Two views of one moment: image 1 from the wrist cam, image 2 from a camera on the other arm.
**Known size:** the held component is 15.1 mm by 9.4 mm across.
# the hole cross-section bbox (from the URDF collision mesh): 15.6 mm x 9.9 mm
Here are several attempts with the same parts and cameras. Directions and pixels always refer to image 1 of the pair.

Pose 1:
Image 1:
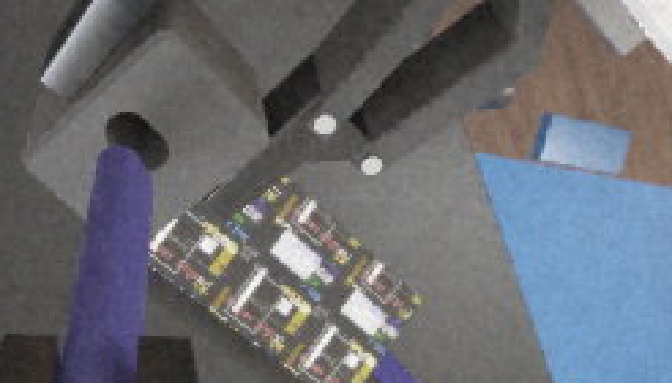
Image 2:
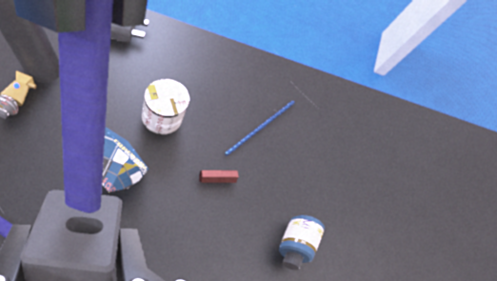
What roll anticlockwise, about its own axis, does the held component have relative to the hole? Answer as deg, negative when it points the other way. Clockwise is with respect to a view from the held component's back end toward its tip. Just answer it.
-18
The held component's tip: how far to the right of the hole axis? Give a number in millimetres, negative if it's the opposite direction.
-2
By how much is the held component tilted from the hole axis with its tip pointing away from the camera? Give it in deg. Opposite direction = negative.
-1
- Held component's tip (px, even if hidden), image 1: (126, 174)
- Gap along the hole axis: 7 mm

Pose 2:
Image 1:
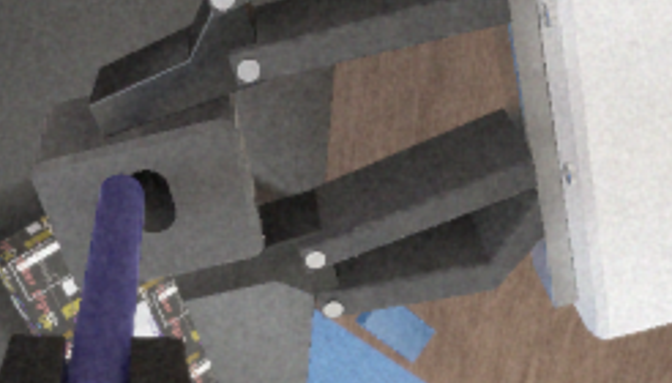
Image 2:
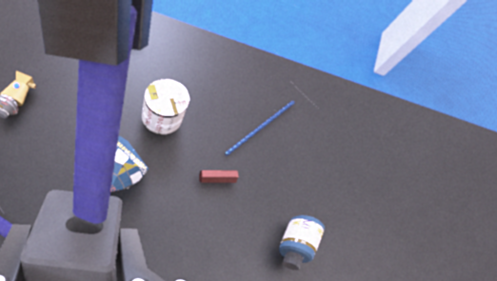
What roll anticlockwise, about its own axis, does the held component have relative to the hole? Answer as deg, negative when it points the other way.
-17
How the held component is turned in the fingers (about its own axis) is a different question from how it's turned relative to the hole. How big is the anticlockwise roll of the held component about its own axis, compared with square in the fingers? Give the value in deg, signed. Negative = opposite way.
0
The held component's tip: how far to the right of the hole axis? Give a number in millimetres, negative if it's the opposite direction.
-6
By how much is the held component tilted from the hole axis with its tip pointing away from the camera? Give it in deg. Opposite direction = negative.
3
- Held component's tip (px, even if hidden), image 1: (121, 204)
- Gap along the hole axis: 1 mm

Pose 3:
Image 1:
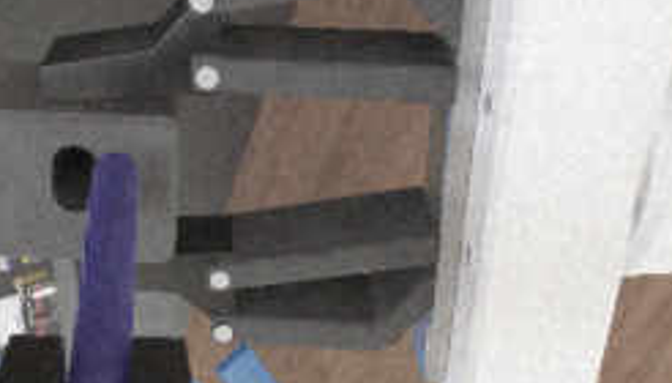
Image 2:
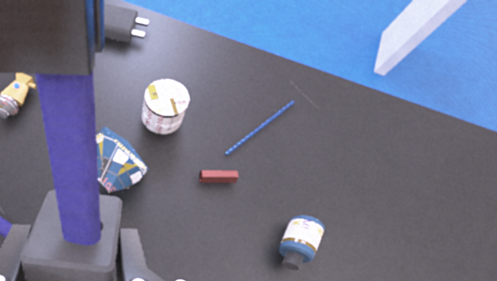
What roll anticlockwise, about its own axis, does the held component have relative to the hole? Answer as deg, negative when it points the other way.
-9
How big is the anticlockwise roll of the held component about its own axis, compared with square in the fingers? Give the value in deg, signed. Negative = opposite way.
-9
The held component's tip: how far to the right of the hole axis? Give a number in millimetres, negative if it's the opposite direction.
8
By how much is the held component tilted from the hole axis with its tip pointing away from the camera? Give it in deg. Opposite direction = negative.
-4
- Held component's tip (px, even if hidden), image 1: (114, 182)
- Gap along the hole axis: 1 mm
